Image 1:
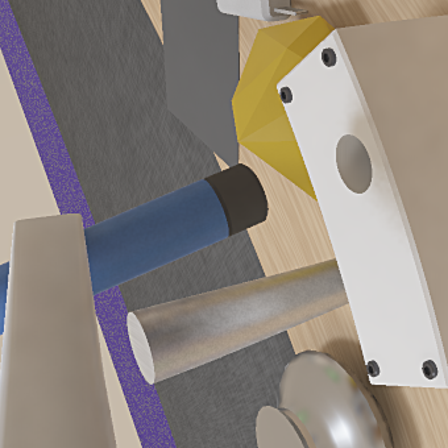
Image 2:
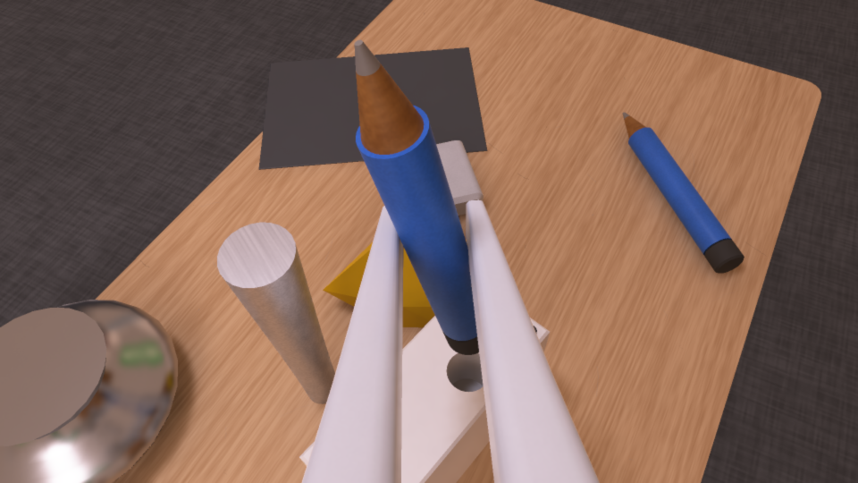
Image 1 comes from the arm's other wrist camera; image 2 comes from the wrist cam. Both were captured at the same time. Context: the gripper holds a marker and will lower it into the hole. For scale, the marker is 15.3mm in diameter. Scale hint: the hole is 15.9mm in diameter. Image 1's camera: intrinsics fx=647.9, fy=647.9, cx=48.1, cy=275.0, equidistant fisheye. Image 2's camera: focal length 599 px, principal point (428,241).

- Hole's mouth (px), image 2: (468,370)
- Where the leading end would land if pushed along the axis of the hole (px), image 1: (353,164)
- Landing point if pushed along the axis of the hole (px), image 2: (468,371)
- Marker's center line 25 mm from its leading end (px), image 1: (162,230)
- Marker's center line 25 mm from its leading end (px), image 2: (455,296)
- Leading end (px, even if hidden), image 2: (469,334)
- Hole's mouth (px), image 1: (353,164)
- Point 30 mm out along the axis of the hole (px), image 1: (257,189)
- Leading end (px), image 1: (254,191)
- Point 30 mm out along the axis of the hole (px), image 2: (469,335)
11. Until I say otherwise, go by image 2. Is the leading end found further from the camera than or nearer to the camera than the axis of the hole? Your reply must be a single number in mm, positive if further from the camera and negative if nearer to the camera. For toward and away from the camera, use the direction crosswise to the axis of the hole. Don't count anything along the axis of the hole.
-0.2
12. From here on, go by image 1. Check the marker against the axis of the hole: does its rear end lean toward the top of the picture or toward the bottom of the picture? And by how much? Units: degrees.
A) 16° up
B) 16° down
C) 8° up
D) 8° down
D
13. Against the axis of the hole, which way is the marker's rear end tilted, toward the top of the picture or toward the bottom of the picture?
Down
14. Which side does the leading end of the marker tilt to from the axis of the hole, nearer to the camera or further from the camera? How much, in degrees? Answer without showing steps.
8° nearer
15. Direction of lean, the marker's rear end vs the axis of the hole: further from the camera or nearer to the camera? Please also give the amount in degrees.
8° further
